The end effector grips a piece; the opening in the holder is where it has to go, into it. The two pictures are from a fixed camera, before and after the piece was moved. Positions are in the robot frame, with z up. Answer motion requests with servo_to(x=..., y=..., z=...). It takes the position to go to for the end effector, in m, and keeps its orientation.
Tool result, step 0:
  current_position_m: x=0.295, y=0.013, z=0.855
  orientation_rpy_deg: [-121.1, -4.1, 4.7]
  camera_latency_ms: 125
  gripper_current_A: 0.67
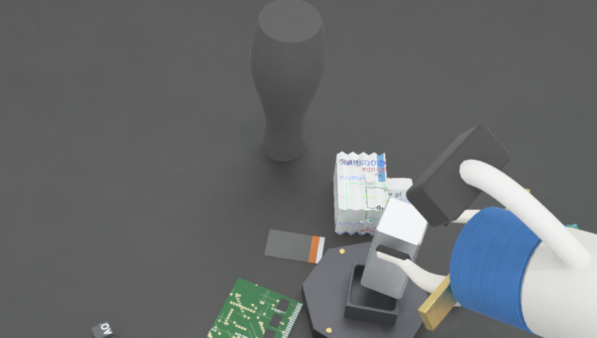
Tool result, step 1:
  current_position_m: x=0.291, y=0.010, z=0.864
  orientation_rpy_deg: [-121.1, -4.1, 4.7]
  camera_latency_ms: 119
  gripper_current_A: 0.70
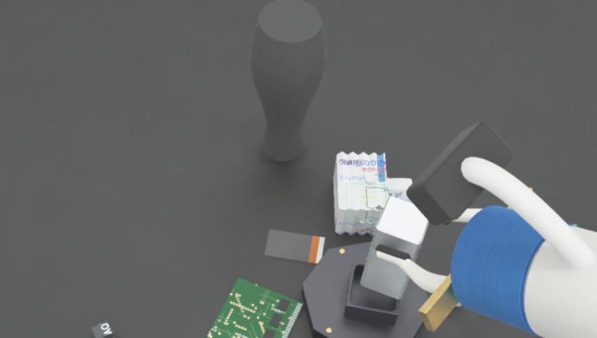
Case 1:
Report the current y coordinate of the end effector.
0.010 m

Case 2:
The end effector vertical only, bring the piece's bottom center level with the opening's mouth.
servo_to(x=0.291, y=0.010, z=0.851)

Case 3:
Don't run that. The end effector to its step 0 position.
servo_to(x=0.295, y=0.013, z=0.855)

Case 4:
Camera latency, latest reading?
119 ms
